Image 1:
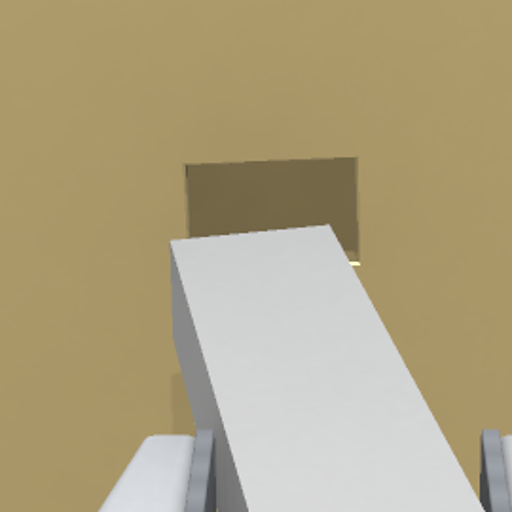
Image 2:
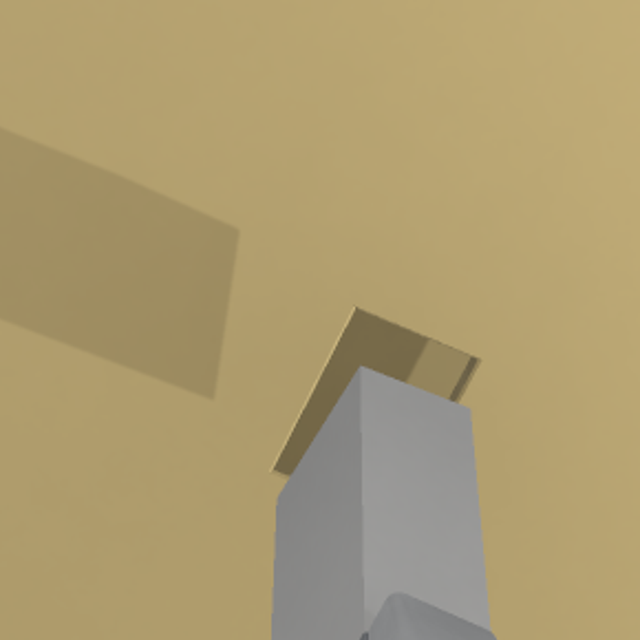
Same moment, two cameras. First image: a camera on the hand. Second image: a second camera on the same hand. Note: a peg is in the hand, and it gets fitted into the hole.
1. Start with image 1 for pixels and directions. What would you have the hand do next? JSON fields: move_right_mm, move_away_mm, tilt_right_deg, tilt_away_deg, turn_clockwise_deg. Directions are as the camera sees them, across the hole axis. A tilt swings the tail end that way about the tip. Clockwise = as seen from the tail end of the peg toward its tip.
{"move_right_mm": 1.5, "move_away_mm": -1.1, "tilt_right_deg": -10, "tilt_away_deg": 5, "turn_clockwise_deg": -1}
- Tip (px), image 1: (251, 281)
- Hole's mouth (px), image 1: (272, 215)
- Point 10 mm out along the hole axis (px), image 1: (273, 284)
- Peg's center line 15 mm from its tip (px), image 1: (292, 384)
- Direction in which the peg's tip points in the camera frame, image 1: [-0.22, -0.15, 0.96]
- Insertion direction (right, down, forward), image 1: [-0.05, -0.24, 0.97]
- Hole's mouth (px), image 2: (374, 416)
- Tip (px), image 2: (372, 454)
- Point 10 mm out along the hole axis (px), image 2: (377, 503)
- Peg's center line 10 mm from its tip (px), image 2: (374, 580)
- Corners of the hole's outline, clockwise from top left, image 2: (355, 309), (478, 361), (392, 519), (272, 471)
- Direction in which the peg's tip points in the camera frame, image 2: [0.00, -0.49, 0.87]
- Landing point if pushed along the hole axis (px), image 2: (370, 390)
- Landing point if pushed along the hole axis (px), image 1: (252, 228)
